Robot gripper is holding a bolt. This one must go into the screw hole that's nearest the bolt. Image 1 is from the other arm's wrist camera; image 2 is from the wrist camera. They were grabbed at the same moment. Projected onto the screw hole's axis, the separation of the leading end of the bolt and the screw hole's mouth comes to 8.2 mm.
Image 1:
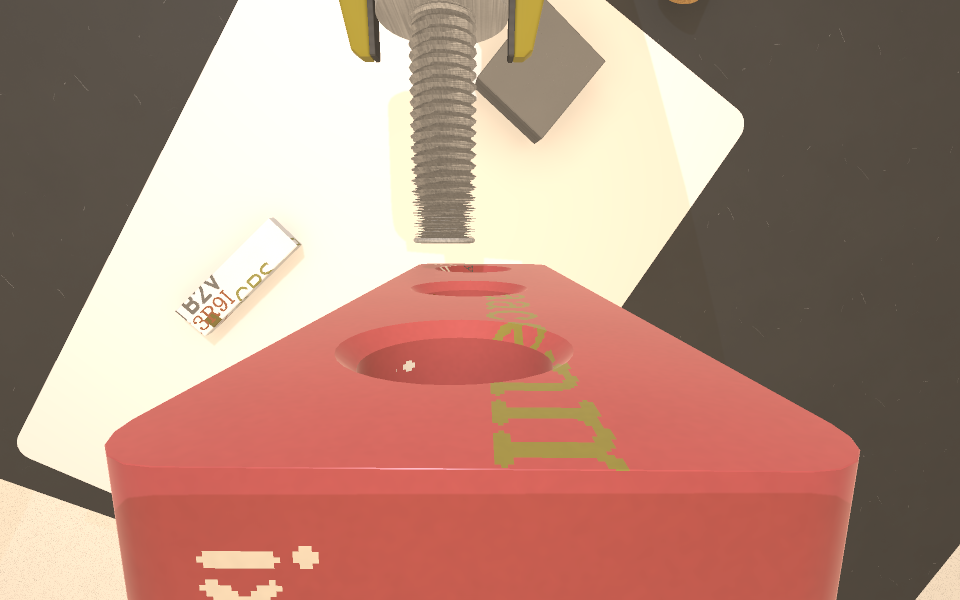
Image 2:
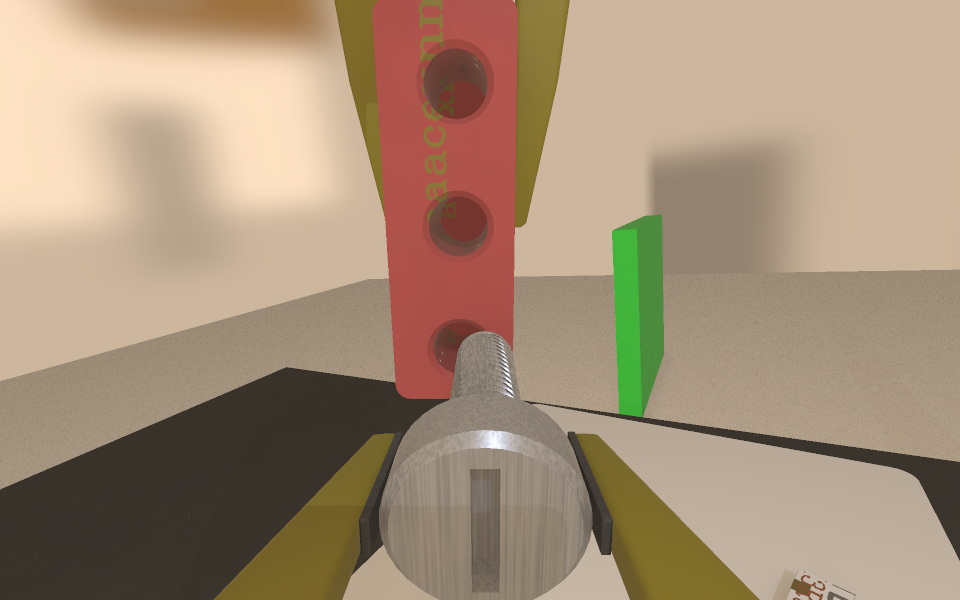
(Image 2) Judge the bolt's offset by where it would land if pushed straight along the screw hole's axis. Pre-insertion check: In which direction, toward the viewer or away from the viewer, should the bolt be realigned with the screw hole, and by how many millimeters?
Away from the viewer, 1.7 mm
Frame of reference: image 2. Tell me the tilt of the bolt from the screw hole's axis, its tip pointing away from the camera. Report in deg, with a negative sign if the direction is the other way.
0.0
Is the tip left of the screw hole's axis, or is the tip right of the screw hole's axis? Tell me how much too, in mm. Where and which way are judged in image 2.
right, 8.9 mm
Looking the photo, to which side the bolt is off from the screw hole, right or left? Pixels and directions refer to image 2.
Right
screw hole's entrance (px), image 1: (473, 268)
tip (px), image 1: (444, 242)
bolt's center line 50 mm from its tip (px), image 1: (443, 71)
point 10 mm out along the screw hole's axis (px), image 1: (473, 236)
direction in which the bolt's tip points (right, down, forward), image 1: [-0.01, 0.99, 0.16]
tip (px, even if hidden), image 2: (484, 356)
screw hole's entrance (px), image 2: (460, 350)
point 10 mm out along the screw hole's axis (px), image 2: (459, 361)
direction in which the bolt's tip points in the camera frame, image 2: [0.01, -0.26, 0.97]
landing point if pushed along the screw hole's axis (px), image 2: (484, 347)
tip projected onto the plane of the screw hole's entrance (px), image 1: (444, 268)
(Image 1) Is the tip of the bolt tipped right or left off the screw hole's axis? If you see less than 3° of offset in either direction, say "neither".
neither
